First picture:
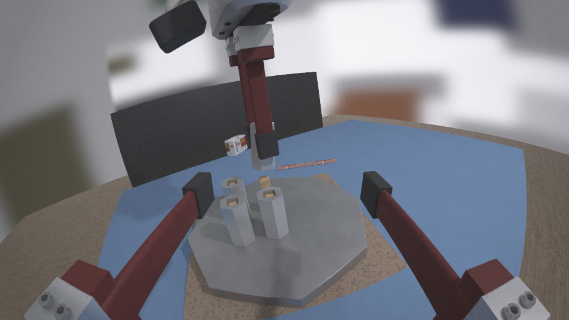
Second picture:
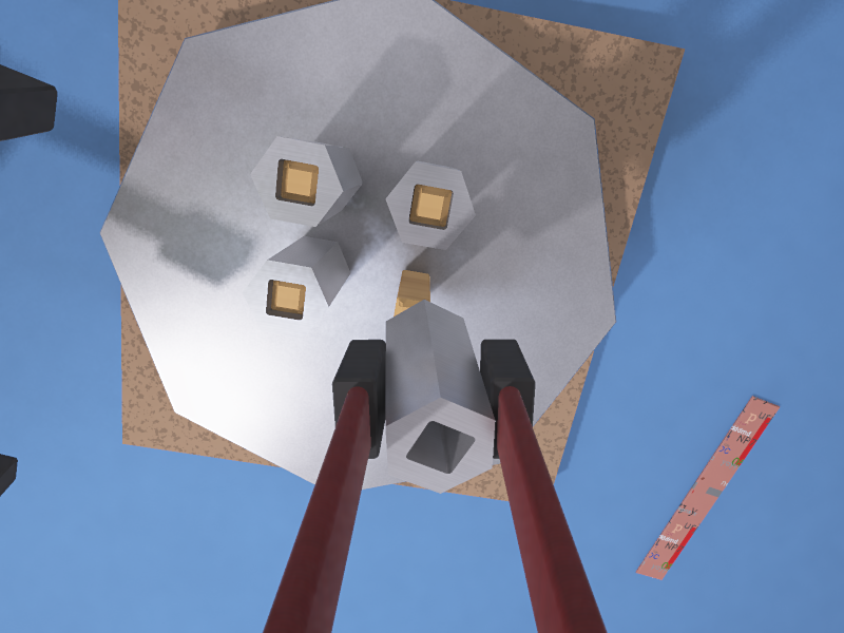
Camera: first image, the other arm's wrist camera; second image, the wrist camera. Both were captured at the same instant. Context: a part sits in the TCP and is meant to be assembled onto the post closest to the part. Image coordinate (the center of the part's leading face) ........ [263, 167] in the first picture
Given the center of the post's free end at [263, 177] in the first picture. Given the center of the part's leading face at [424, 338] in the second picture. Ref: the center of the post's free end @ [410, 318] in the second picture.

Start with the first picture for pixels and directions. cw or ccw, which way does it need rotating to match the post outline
ccw
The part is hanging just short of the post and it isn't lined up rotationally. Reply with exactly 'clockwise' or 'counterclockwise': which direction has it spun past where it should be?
clockwise
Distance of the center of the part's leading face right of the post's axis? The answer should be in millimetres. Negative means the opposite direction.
2
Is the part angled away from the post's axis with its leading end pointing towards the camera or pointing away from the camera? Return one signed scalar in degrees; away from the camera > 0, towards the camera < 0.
-6
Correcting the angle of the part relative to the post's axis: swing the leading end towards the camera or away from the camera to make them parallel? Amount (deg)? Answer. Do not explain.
Away, 6 deg
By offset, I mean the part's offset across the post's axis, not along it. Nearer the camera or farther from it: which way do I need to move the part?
Nearer the camera.
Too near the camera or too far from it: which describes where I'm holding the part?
Too far from it.
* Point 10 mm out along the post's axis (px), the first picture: [261, 167]
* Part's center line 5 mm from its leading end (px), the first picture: [263, 162]
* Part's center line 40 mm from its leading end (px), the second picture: [439, 442]
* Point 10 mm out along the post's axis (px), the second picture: [409, 330]
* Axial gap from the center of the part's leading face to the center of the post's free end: 8 mm
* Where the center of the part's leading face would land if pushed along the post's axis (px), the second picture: [424, 328]
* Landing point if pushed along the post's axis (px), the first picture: [265, 174]
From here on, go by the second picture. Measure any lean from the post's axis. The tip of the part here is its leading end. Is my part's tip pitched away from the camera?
No.
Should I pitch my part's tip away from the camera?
Yes.
